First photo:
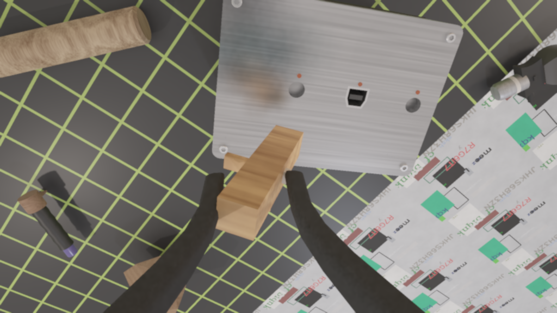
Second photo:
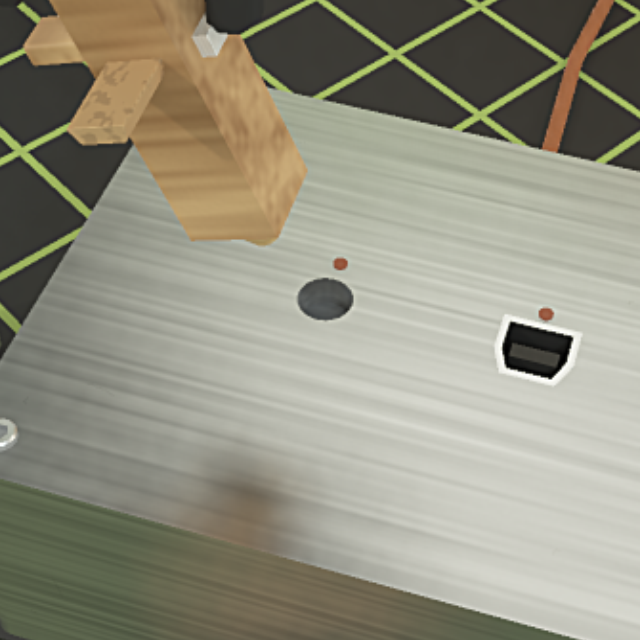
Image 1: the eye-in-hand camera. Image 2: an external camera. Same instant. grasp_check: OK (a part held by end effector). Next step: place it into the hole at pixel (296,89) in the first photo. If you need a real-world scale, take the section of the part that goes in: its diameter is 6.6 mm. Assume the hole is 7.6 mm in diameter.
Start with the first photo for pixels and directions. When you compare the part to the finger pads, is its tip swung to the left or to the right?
Right
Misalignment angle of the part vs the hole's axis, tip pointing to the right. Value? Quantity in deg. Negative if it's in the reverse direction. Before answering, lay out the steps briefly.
Tip at (290, 135)
50 mm back along its center line: (246, 203)
If it were straight, that would be at (310, 206)
The difference has a component of 59.7 px to the left
At about 3.5 px/mm, that's 59.7 / 3.5 = 17.1 mm
Its back end leans asin(17.1 / 50) = 20° that way, so its tip points to the right
So: +20
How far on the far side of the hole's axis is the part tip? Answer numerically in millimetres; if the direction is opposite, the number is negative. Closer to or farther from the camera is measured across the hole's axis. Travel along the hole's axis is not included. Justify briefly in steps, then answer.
The first photo: tip at (290, 135), hole at (296, 89)
The second photo: tip at (266, 236), hole at (325, 299)
Let g be the gap along the axis, d the offset away from the first photo's camera, and s the offset to the right in the first photo
s ≈ -8.9 mm
In the first photo it looks 15.9 mm out along the axis: 0.3 g + 0.95 d + 0.09 s = 15.9
In the second photo it looks 7.3 mm out along the axis: 0.66 g - 0.74 d + 0.13 s = 7.3
Solving: g = 24.0 mm, d = 10.0 mm
So: +10.0
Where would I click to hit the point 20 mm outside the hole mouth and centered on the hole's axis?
(302, 103)
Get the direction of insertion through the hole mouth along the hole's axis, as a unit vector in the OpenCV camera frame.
[-0.09, -0.45, 0.89]
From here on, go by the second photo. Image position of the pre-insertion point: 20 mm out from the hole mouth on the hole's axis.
(326, 192)
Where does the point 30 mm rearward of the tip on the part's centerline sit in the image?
(160, 39)
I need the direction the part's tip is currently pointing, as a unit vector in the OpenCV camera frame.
[0.31, 0.70, 0.65]
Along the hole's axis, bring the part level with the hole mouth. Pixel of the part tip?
(270, 365)
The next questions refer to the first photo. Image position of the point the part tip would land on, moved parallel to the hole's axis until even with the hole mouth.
(285, 115)
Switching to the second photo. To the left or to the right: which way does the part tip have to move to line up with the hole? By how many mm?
Right, 7.3 mm
